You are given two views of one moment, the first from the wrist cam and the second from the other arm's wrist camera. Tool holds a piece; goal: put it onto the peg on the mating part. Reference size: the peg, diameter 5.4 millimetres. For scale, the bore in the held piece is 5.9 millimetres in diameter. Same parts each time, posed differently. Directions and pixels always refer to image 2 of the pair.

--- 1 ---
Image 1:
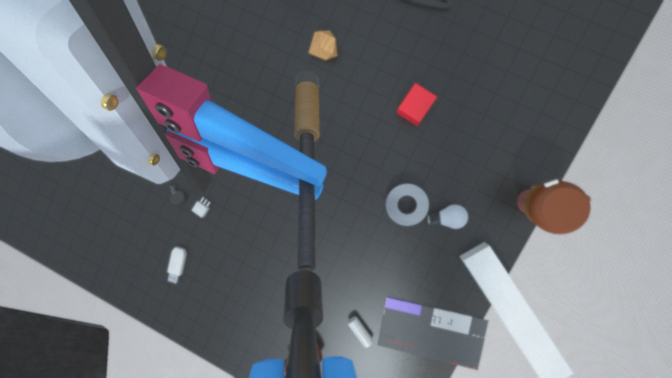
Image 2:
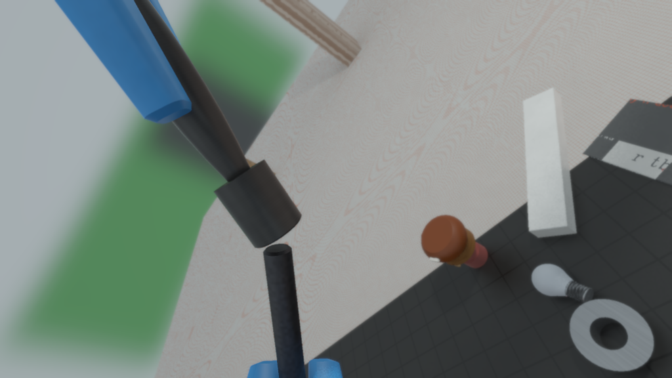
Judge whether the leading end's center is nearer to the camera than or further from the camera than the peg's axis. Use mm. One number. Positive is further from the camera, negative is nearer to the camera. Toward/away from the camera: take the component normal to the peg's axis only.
-0.9
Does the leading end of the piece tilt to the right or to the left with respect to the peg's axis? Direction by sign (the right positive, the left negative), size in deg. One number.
+27.0
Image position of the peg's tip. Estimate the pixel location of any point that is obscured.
(277, 247)
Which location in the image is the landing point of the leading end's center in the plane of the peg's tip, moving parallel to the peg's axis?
(281, 249)
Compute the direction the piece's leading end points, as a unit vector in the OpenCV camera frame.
[0.52, 0.82, 0.23]

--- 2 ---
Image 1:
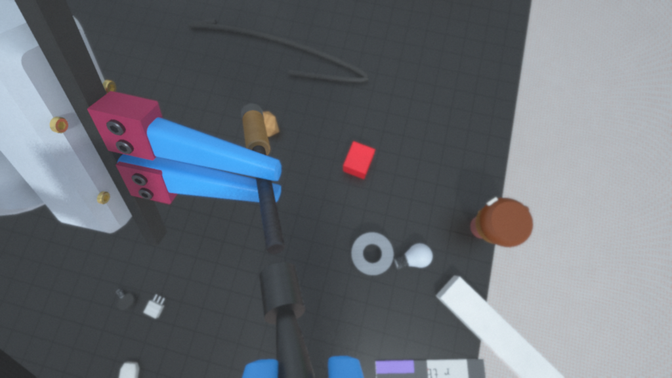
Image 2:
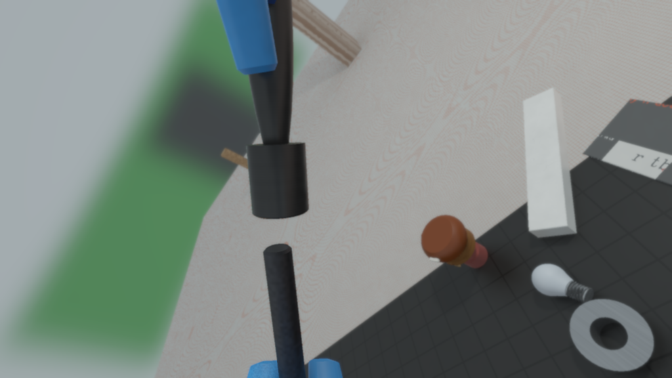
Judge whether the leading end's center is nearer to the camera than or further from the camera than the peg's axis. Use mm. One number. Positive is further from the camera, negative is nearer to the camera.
-0.5
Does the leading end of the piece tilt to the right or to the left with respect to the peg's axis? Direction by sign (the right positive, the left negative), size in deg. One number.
-2.2
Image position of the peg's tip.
(277, 247)
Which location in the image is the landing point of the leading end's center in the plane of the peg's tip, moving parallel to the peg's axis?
(285, 247)
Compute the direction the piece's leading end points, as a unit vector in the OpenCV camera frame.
[0.04, 0.98, 0.19]

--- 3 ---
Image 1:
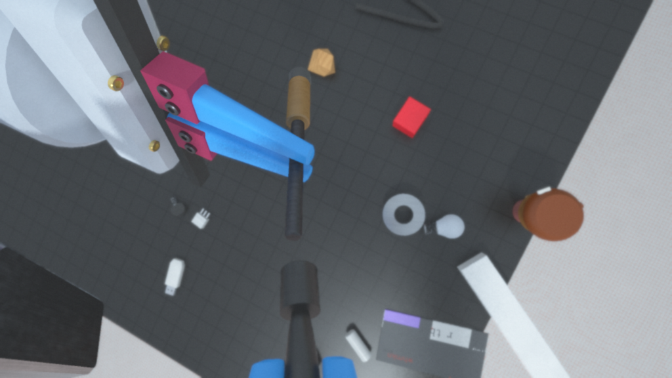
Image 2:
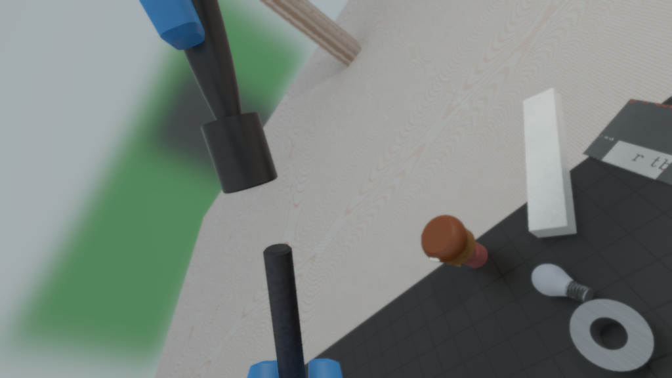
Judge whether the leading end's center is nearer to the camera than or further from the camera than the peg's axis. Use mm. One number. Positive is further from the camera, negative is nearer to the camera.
+2.5
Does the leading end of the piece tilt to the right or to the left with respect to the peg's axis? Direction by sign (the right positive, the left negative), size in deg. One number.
+10.3
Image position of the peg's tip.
(277, 247)
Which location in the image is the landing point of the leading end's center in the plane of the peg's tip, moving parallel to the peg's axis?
(259, 245)
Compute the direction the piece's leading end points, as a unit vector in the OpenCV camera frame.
[0.26, 0.95, 0.17]
